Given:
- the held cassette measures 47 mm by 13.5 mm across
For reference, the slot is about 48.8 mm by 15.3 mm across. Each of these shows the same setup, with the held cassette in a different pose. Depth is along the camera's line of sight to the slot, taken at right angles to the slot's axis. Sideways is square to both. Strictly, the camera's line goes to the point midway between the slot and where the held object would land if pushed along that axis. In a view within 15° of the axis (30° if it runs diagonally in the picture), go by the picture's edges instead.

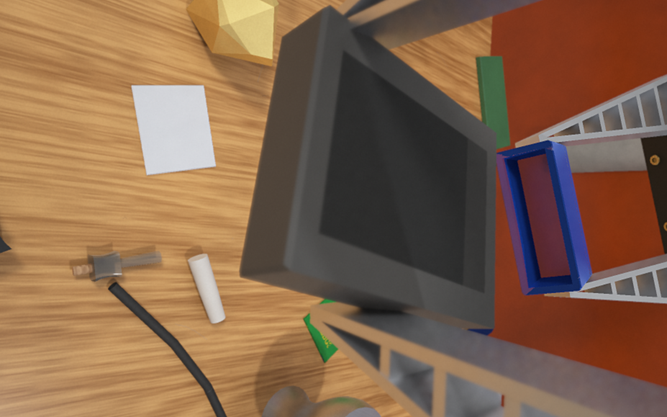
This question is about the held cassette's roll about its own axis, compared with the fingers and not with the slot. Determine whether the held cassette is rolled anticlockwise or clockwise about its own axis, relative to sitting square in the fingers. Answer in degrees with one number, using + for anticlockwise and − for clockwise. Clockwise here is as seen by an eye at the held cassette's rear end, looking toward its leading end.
12
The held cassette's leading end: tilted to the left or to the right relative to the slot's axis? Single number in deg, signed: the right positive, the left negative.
15
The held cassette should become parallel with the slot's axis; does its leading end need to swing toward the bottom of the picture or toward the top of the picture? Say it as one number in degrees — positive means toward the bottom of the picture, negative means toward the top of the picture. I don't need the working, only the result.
-20

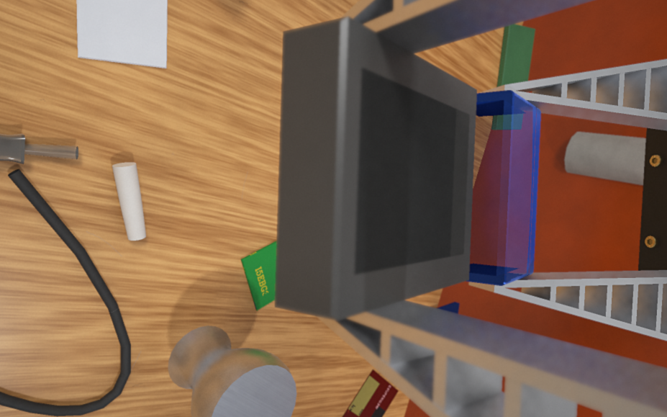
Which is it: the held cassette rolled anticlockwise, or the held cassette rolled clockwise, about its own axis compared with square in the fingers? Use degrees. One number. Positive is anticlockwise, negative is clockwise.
0
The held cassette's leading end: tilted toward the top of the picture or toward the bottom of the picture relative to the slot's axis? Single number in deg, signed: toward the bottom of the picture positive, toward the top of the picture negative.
0
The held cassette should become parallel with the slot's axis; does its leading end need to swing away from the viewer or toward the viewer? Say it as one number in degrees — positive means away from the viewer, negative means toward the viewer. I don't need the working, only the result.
0

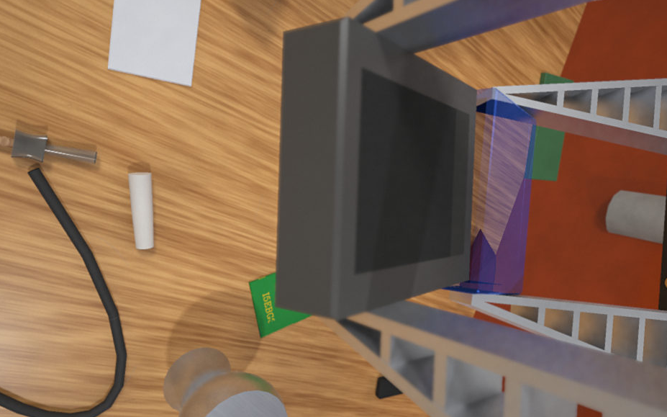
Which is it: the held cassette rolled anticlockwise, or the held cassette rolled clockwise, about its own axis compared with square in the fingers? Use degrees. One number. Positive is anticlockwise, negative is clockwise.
0
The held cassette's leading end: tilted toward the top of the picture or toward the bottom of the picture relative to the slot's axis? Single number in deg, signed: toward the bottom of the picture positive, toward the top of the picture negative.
-6
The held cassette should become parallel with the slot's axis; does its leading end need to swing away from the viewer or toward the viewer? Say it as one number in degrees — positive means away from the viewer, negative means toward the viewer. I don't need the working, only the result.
-8

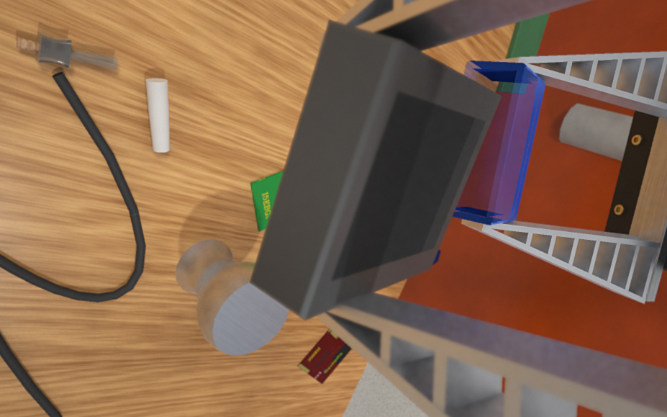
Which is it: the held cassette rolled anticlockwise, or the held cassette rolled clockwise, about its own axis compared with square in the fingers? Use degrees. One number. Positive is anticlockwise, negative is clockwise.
-22
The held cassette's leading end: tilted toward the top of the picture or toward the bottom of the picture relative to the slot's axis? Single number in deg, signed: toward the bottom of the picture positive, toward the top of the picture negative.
-1
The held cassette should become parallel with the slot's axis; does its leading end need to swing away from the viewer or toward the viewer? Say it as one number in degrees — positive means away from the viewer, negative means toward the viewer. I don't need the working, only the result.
-2

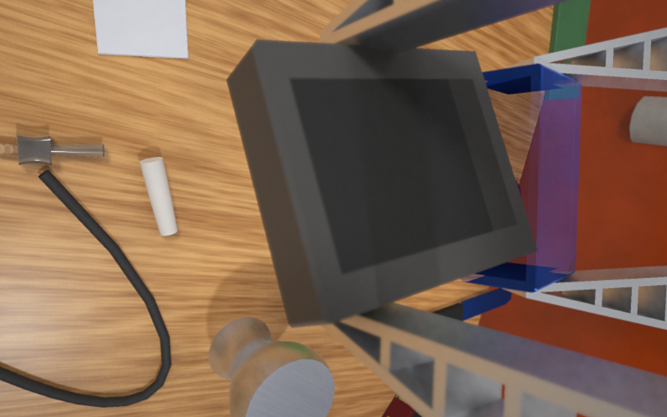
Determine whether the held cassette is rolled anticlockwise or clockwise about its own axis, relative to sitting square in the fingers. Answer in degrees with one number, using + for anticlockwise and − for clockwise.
16
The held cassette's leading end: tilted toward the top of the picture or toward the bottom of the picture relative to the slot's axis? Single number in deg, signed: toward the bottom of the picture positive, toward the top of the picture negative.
-7
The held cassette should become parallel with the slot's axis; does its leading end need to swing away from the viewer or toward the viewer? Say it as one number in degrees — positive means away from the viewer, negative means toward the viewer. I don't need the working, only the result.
12

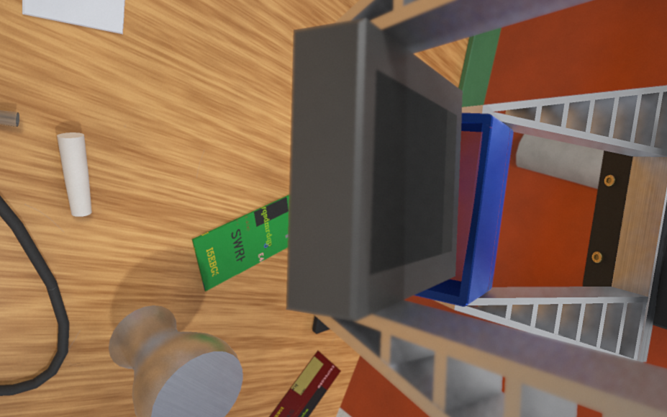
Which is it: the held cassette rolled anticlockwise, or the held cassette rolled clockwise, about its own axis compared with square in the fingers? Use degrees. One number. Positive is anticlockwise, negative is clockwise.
0
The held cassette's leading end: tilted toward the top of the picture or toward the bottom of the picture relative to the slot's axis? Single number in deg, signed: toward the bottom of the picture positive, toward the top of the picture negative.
0
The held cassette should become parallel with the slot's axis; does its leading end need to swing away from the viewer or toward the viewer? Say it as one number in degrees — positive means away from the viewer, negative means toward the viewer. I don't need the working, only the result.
-1

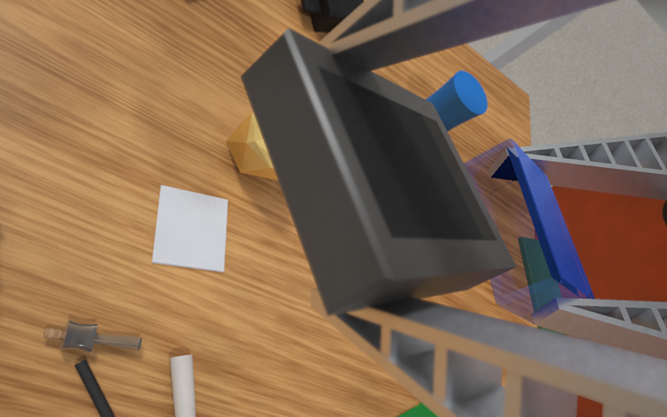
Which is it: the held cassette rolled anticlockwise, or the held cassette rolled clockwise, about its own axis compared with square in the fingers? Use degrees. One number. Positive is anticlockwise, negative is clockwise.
31
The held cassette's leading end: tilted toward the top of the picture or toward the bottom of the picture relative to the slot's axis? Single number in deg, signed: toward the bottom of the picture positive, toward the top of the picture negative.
-10
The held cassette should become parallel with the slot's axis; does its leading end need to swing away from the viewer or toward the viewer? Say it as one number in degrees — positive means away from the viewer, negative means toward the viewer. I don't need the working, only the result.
-18

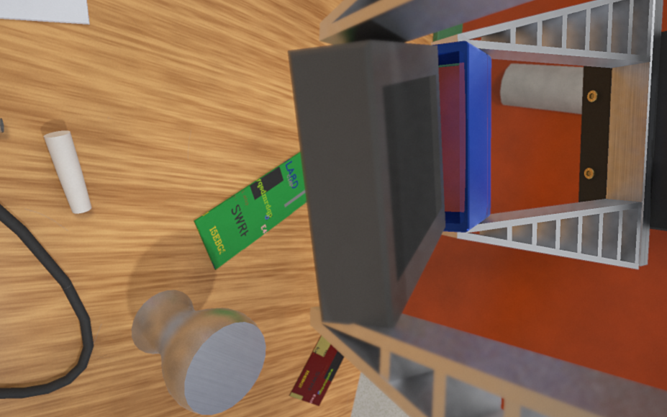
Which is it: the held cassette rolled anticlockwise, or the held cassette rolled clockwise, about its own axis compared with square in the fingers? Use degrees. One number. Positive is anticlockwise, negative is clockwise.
2
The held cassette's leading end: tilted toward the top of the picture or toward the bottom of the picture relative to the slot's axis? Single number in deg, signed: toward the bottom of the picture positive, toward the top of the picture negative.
-9
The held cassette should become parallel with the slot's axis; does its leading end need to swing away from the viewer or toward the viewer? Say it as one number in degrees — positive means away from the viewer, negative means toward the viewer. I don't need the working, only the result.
-7
